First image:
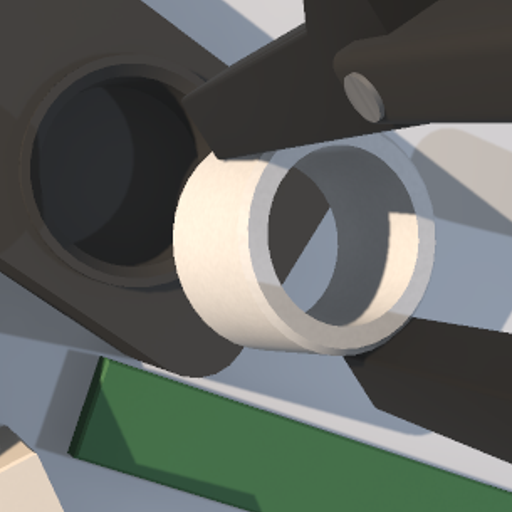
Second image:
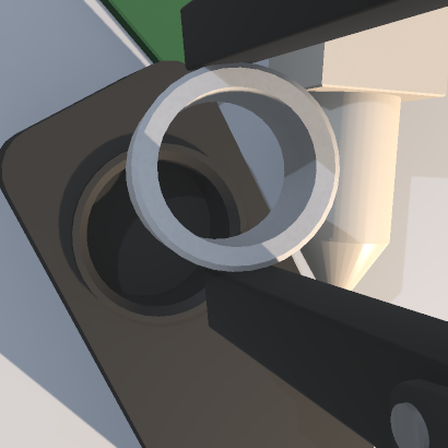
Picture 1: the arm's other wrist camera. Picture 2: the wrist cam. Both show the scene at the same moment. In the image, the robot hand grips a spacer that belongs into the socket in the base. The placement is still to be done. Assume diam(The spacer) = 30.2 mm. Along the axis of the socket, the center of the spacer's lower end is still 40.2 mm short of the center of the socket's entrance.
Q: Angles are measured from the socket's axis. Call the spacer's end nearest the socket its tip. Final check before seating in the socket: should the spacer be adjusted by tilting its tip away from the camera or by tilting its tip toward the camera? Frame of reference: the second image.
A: It should be adjusted by tilting its tip 10° toward the camera.

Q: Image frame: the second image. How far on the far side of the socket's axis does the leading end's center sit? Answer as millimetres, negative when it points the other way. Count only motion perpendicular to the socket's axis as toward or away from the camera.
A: -4.9

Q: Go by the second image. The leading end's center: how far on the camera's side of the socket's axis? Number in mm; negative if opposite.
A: 4.9

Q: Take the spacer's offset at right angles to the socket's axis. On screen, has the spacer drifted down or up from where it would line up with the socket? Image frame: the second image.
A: Up

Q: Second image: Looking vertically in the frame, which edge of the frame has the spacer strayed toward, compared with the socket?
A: The top edge
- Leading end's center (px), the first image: (269, 241)
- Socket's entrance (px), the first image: (136, 170)
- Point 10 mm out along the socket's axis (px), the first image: (152, 166)
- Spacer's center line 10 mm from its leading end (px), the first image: (309, 238)
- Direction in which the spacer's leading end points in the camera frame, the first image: [-0.45, 0.06, 0.89]
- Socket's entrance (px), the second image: (161, 234)
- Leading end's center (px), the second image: (216, 170)
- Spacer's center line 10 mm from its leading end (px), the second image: (226, 168)
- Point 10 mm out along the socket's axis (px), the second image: (174, 238)
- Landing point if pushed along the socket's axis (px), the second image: (155, 166)
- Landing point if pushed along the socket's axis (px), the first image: (184, 242)

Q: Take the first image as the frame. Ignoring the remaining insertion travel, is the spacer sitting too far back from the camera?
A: Yes.

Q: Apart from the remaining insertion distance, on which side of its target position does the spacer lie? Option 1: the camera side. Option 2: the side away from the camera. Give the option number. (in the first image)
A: 2

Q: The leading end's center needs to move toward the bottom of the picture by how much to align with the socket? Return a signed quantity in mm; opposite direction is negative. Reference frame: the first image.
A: -13.1

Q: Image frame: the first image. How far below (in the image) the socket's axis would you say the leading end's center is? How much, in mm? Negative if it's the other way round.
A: 13.1

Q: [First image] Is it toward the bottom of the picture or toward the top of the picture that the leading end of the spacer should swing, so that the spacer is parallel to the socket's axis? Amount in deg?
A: 1 degree up

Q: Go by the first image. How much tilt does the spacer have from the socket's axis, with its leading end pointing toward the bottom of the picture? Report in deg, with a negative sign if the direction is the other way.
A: 1
